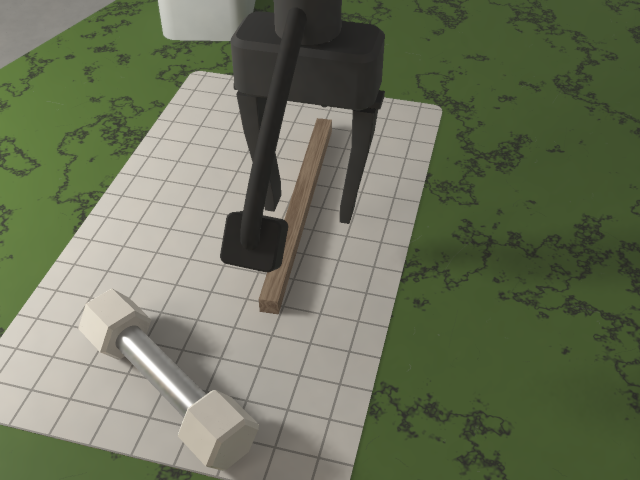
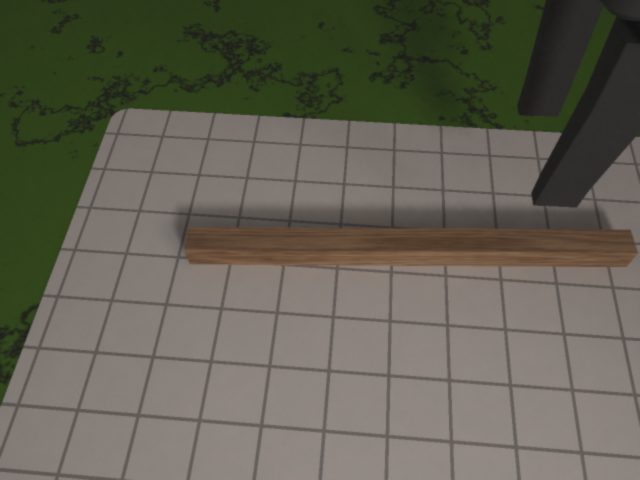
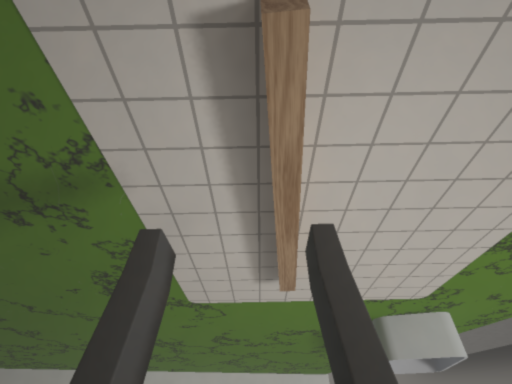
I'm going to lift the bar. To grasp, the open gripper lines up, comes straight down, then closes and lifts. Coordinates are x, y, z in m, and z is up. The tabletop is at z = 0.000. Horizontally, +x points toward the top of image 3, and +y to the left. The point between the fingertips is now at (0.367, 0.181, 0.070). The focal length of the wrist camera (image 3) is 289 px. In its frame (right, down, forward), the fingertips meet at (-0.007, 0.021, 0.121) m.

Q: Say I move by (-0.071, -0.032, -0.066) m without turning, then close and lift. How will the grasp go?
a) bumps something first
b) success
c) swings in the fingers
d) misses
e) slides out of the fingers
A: b
